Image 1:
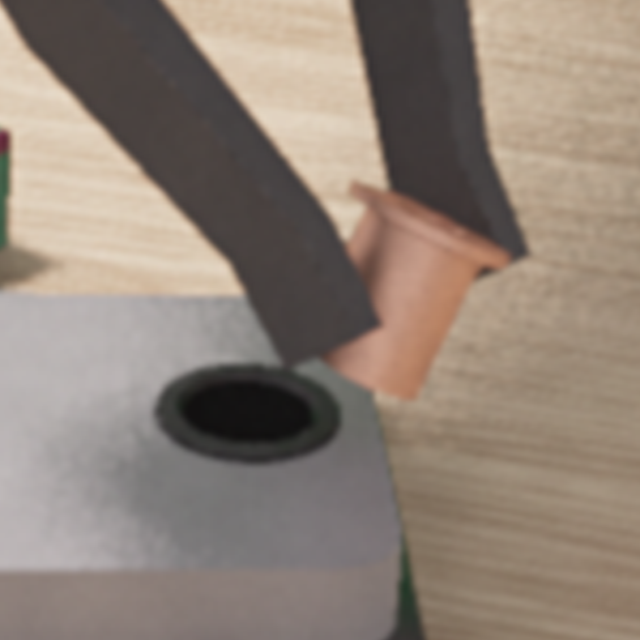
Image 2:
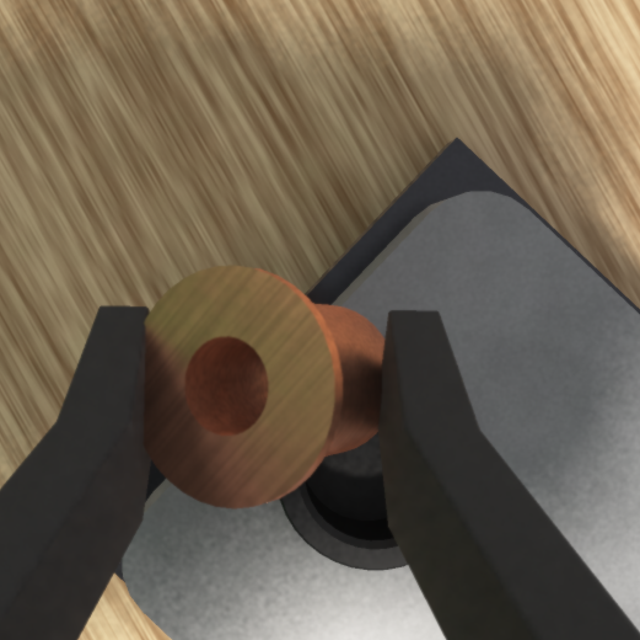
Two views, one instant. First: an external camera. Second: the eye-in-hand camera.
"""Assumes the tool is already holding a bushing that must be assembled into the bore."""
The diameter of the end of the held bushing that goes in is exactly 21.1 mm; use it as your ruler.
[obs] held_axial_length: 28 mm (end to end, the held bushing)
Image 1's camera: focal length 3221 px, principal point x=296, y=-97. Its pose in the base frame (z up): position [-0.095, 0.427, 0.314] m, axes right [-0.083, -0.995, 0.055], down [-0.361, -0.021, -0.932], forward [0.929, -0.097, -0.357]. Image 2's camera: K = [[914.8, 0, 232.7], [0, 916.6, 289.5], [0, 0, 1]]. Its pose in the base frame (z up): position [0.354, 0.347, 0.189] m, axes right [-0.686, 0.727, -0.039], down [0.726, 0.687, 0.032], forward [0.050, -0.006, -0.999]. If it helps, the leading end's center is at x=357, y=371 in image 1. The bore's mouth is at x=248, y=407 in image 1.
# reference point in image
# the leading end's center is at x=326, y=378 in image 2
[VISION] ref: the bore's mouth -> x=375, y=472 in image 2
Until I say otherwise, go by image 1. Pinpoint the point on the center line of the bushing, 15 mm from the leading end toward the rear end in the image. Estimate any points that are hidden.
x=397, y=288

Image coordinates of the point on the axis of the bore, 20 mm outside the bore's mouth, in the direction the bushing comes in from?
x=254, y=298

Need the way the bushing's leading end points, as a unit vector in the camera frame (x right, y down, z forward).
[-0.43, 0.90, 0.01]

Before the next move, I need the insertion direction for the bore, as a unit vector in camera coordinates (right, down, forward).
[-0.05, 0.93, 0.36]

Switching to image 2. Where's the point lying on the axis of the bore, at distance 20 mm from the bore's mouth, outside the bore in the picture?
x=392, y=507

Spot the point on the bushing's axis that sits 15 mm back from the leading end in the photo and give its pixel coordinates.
x=276, y=382

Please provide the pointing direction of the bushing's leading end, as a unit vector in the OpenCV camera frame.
[0.52, 0.05, 0.85]

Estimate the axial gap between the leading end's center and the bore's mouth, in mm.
10.1

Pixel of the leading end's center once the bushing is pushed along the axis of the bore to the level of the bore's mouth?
x=322, y=370

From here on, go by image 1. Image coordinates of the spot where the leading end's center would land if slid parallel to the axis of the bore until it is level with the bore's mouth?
x=353, y=426

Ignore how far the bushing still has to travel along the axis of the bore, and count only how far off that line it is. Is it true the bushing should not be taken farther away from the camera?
No

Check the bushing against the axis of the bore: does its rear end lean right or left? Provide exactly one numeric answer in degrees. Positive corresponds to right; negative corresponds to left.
+22

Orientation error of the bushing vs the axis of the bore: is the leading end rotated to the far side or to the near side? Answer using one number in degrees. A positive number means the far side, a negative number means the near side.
-21

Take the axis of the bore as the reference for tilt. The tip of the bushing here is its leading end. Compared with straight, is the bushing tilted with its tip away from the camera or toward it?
It's tilted with its tip toward the camera.
